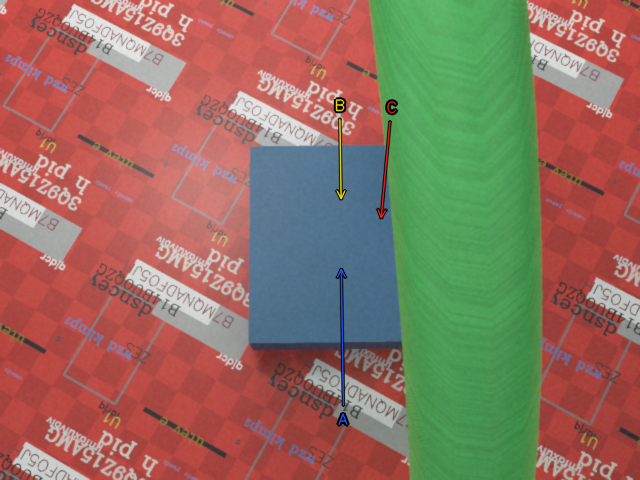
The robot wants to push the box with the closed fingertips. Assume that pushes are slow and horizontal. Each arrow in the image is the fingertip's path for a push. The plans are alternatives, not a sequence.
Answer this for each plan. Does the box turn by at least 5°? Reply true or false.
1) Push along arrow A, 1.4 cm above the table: false
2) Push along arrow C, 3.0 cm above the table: true
